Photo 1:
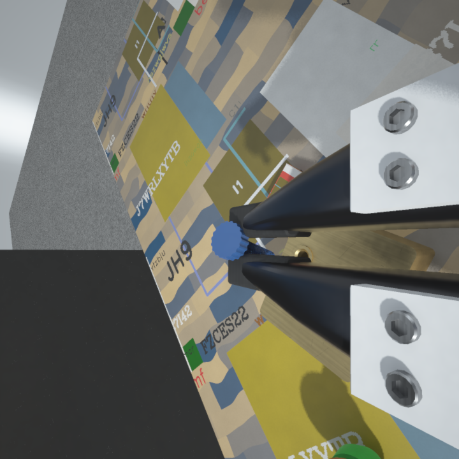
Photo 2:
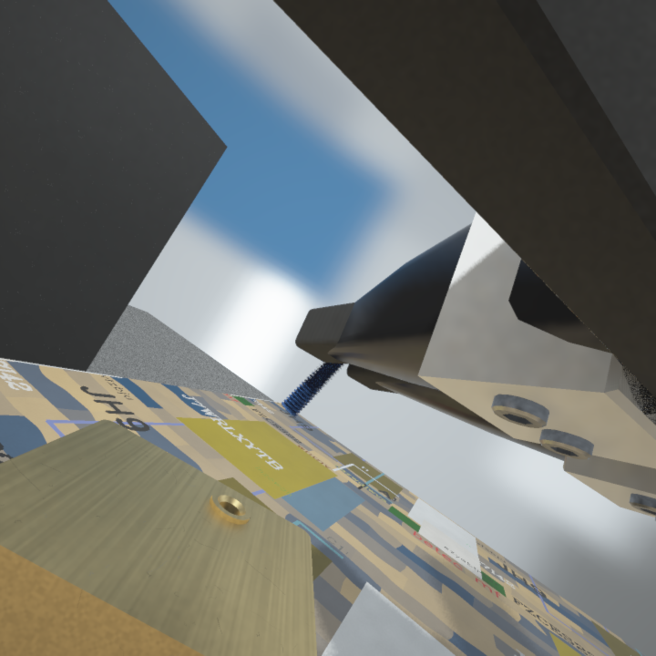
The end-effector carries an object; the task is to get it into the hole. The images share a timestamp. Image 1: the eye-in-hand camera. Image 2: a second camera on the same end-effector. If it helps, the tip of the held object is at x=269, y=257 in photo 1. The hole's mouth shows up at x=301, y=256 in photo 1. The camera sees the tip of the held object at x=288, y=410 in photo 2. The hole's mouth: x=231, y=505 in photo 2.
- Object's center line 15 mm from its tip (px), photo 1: x=249, y=249
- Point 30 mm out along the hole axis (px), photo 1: x=263, y=257
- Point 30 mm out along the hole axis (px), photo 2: x=298, y=393
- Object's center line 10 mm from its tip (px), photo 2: x=318, y=379
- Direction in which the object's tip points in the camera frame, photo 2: [-0.70, 0.71, -0.05]
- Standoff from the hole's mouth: 25.4 mm
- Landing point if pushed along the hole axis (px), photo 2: x=231, y=504
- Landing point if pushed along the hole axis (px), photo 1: x=301, y=256
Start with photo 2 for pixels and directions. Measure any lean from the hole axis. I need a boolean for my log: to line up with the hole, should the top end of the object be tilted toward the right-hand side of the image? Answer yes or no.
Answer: no
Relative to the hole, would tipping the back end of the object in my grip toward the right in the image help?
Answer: No
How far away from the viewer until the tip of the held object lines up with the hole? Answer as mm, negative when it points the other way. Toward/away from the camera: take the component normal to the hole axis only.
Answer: -0.1
